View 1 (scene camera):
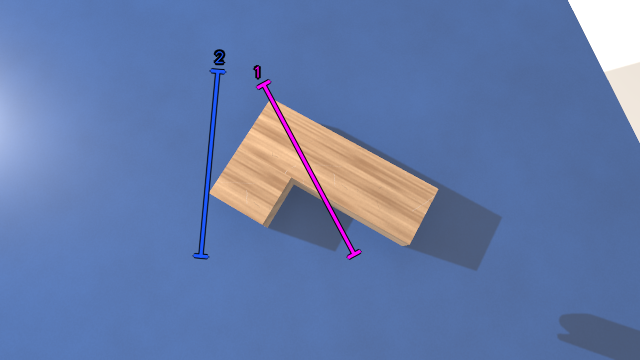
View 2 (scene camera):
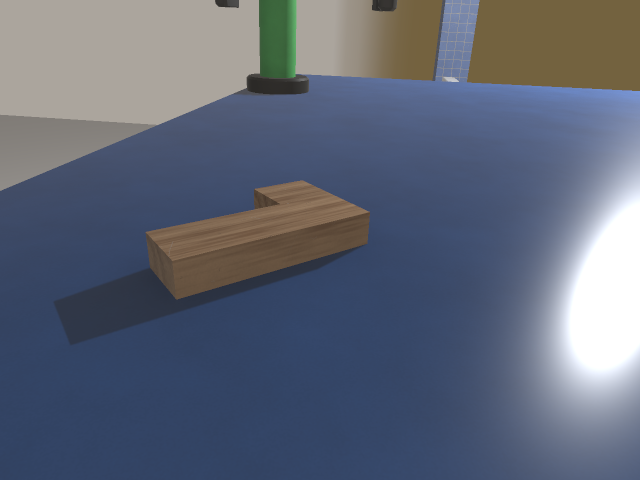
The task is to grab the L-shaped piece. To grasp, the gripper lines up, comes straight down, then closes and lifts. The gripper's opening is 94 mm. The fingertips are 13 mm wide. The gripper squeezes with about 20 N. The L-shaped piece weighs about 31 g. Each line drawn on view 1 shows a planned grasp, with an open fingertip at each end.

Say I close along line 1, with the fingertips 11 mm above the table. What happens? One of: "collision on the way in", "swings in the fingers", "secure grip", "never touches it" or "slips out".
secure grip
